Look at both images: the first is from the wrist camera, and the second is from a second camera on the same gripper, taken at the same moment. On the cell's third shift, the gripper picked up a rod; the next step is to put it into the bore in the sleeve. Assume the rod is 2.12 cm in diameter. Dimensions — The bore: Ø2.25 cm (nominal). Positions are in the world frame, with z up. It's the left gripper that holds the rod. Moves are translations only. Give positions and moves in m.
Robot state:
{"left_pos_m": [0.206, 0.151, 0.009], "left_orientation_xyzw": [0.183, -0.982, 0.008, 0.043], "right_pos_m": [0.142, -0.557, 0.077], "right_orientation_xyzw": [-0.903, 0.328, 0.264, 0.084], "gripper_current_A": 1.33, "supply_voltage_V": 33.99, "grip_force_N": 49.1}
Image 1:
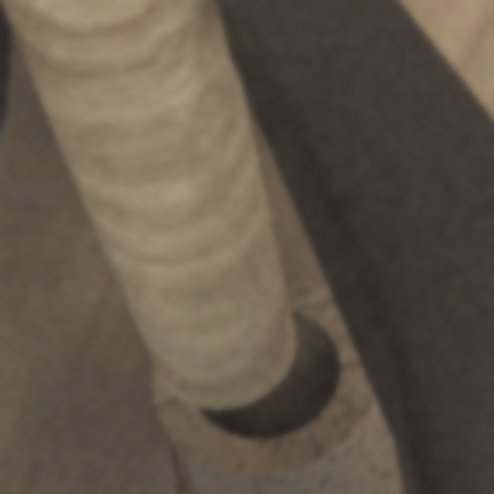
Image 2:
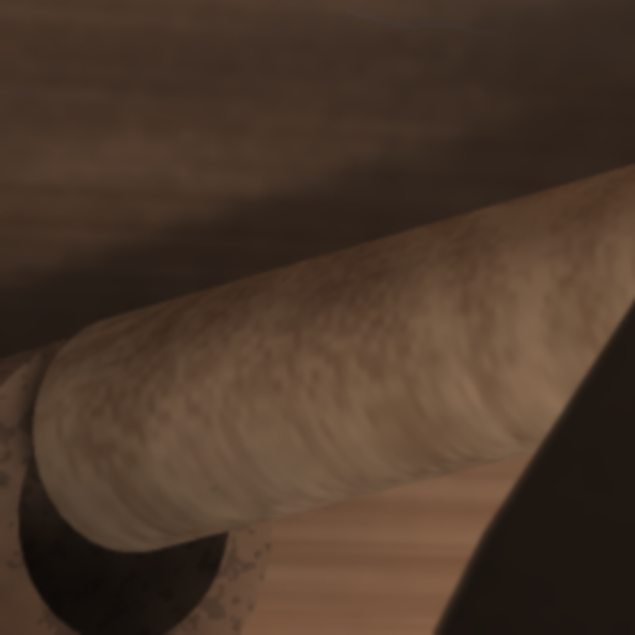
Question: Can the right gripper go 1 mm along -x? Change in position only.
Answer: [-0.001, 0.000, 0.000]
